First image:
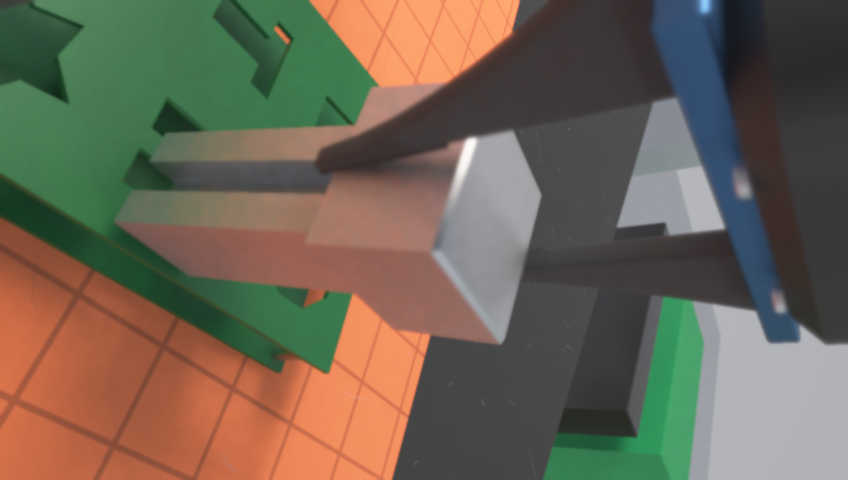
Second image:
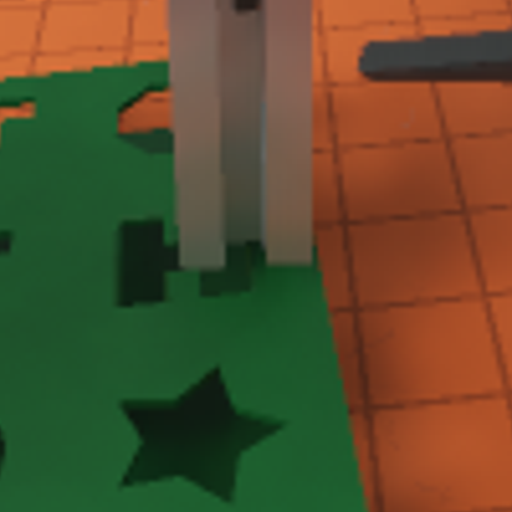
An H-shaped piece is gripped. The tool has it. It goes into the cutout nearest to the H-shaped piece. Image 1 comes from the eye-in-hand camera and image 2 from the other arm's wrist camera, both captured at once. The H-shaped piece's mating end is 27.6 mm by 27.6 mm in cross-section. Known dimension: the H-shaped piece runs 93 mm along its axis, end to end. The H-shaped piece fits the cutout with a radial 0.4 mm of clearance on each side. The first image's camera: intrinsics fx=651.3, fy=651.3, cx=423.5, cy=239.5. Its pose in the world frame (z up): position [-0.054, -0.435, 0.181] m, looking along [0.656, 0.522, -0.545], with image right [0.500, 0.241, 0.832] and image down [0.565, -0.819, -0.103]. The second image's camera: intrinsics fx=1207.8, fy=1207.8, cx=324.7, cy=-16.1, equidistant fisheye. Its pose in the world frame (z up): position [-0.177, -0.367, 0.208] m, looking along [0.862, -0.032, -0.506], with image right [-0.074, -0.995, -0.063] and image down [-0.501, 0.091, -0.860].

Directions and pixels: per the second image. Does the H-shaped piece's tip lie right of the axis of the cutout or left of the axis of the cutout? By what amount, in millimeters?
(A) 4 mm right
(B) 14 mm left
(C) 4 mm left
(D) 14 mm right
D

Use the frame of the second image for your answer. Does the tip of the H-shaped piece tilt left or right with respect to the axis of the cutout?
Left

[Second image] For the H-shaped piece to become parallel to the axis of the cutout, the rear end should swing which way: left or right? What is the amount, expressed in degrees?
Left, 5.6 deg

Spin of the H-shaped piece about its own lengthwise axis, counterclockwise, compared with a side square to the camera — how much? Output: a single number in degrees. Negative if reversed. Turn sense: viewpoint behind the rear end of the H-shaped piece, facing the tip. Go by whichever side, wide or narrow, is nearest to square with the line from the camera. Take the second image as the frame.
3.0

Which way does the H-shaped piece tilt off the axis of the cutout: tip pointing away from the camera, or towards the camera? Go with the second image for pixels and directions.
Towards

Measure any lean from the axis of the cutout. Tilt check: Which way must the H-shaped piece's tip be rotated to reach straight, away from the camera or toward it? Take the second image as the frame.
The tip must be rotated 8.1° away from the camera.
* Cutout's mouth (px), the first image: (187, 170)
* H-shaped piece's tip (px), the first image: (177, 206)
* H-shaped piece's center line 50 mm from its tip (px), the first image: (326, 211)
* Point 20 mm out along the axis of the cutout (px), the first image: (234, 158)
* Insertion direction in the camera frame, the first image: [-0.83, 0.10, 0.55]
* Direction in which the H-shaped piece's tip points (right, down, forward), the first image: [-0.87, -0.05, 0.48]
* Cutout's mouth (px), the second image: (182, 252)
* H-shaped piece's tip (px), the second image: (241, 230)
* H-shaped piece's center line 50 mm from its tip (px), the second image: (236, 21)
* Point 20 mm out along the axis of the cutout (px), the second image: (170, 184)
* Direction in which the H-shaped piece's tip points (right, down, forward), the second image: [-0.01, 0.93, 0.37]
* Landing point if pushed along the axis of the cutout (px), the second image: (244, 248)
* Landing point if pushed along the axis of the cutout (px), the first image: (165, 208)

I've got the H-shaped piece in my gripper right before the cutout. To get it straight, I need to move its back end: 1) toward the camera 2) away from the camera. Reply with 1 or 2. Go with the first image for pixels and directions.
1

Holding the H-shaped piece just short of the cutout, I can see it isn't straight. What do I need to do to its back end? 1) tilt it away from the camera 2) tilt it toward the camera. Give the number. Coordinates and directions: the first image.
2
